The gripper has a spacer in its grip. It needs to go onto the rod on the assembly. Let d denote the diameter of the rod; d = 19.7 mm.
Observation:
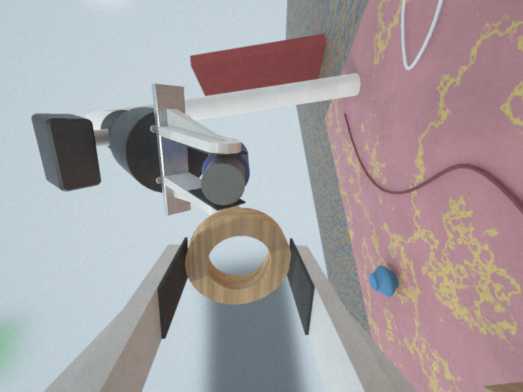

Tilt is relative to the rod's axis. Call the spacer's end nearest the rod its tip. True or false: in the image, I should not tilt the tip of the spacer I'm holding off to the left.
True
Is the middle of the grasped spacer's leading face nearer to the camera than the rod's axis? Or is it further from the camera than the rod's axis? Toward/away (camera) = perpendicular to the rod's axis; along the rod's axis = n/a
further
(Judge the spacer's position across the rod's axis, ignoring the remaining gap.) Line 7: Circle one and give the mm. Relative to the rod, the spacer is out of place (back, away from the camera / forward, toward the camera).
Back, away from the camera, 23 mm
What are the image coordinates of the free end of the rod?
(223, 185)
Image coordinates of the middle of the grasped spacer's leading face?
(238, 251)
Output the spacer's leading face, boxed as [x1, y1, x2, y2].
[188, 207, 285, 289]
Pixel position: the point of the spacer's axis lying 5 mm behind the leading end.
(239, 258)
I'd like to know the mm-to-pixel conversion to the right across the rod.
2.3
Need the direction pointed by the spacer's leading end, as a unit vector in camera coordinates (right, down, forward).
[-0.14, -0.36, 0.92]
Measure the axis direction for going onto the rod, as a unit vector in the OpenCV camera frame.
[-0.07, -0.36, 0.93]
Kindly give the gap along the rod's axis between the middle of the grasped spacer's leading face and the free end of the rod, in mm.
16
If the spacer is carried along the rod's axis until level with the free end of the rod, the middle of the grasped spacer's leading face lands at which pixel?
(239, 231)
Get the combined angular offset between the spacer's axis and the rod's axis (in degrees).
4
